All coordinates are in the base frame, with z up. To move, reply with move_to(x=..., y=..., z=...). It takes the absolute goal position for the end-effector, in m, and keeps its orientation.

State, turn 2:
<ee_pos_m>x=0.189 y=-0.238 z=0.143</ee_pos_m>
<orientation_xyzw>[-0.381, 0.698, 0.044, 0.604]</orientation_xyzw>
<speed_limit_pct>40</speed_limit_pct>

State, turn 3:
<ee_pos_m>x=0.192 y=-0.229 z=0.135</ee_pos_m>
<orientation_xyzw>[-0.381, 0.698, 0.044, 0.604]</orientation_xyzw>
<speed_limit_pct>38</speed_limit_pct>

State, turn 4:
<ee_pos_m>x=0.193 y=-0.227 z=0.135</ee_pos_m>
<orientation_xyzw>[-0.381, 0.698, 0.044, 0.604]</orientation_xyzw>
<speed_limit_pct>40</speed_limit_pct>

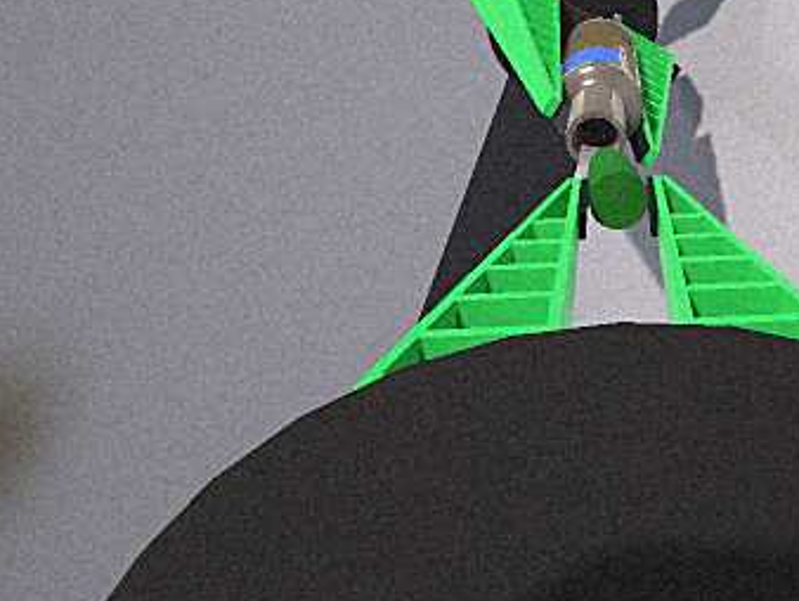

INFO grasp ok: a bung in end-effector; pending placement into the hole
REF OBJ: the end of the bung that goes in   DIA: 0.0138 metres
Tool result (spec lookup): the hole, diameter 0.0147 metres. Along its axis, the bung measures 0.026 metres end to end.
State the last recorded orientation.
[-0.381, 0.698, 0.044, 0.604]
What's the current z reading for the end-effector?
0.135
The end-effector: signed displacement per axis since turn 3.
x=0.001 y=0.002 z=0.000
